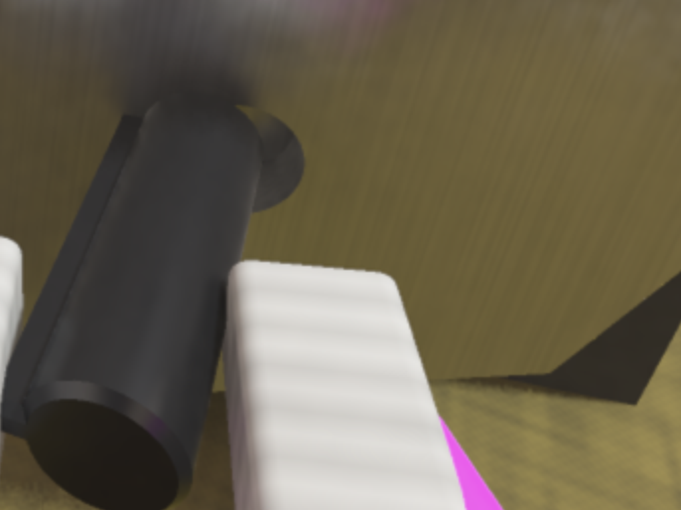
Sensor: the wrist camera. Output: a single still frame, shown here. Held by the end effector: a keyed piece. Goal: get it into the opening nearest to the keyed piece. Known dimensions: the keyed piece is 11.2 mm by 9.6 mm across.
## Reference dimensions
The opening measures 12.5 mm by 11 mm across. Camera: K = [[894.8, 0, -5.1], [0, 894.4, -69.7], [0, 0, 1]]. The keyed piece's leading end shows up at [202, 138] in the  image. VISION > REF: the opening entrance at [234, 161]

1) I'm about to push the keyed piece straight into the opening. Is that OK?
No. Tilt the keyed piece's back end 11° right, pivoting on its leading end. Twist it 5° clockwise, as seen from its back end. Move the keyed piece 2.5 mm right and 3.1 mm away from the camera. Then guide it straight in.
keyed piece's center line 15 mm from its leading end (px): [159, 273]
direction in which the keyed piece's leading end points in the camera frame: [0.38, -0.40, 0.83]
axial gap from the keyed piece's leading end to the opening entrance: 1.2 mm
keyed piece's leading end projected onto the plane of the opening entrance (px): [202, 129]
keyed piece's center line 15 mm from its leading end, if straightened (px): [203, 280]
